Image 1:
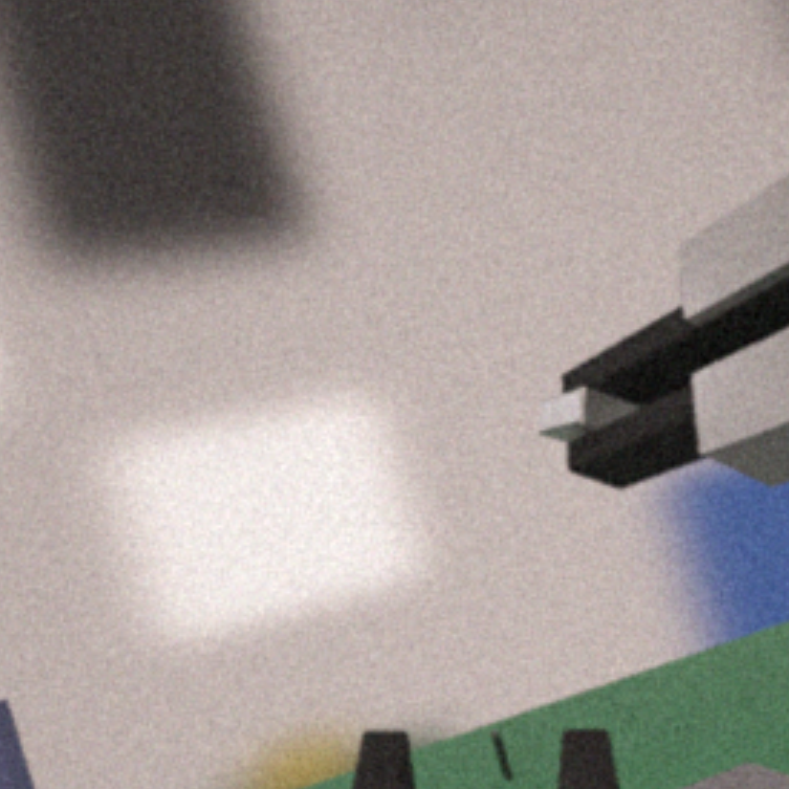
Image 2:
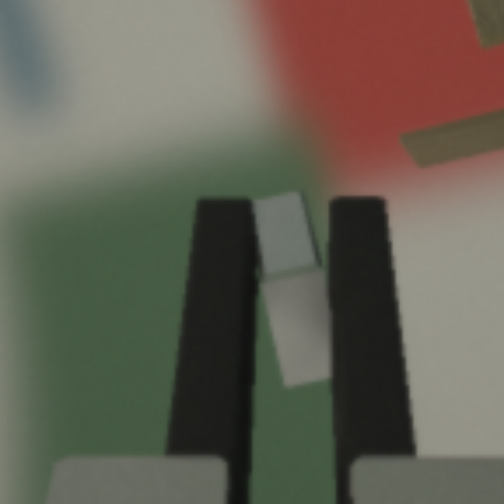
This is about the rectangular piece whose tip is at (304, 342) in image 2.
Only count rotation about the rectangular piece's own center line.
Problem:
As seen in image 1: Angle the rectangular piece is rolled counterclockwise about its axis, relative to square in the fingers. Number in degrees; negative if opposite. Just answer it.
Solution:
-10
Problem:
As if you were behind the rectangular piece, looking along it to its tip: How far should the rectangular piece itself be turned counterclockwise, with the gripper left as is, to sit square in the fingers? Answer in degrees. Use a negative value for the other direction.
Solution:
-10
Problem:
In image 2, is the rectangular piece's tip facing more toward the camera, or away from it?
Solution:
away
